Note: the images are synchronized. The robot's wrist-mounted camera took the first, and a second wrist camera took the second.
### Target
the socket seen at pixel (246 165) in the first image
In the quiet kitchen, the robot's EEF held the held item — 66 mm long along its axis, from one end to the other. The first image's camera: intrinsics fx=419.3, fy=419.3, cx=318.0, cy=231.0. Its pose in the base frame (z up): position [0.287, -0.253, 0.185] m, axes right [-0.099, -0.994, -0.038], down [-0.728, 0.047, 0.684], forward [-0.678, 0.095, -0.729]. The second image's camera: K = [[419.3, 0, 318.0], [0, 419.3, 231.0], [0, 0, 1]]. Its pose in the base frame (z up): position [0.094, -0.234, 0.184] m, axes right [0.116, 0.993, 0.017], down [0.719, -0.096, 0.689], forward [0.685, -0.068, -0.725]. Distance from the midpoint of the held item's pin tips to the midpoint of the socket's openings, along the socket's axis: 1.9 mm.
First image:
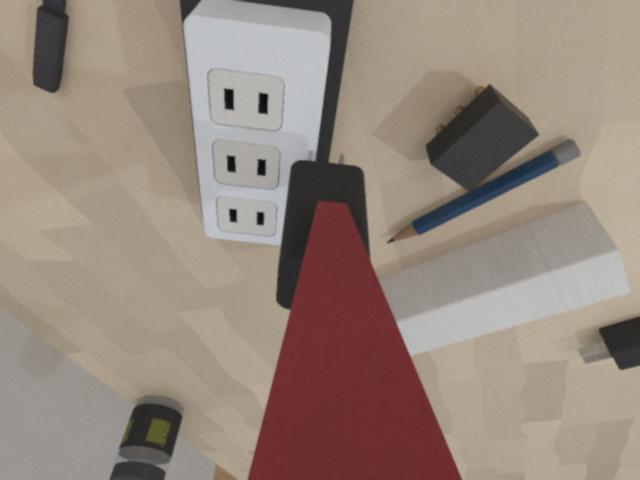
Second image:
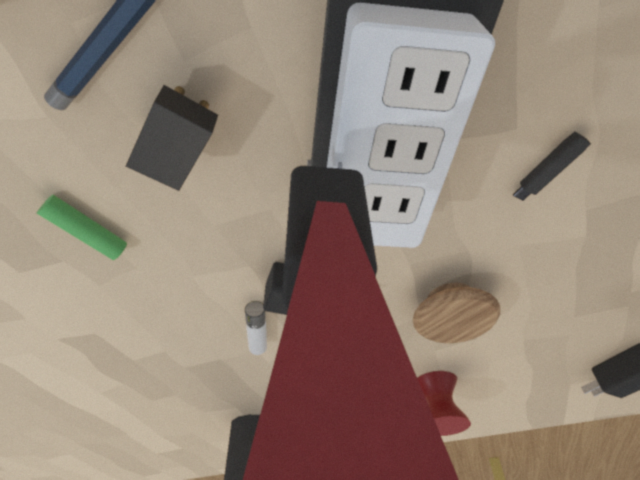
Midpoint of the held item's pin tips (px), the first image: (325, 158)
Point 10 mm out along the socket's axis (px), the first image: (242, 180)
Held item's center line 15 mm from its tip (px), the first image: (324, 181)
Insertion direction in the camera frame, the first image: [0.04, -0.68, 0.73]
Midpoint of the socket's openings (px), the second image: (405, 149)
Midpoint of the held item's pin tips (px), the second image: (323, 166)
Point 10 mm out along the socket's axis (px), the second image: (409, 163)
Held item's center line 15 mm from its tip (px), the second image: (324, 187)
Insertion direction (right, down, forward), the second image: [-0.02, -0.69, 0.72]
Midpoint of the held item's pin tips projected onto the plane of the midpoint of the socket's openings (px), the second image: (323, 164)
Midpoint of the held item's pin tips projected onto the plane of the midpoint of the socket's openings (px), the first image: (325, 155)
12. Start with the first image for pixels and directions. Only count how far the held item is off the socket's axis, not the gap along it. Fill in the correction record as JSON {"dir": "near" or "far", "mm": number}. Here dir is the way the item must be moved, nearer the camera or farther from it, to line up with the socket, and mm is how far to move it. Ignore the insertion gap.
{"dir": "far", "mm": 12.2}
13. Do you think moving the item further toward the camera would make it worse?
Yes
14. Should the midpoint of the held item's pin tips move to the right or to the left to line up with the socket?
Left
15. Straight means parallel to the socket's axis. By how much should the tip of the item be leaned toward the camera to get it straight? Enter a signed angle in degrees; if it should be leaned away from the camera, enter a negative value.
-2.1°
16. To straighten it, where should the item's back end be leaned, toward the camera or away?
It should be leaned toward the camera.
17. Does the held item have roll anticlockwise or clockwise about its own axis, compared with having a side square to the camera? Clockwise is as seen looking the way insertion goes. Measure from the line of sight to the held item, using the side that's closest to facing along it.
Clockwise
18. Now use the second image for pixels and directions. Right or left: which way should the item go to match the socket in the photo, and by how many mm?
Right, 33.7 mm
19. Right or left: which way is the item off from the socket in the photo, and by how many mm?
Left, 33.7 mm
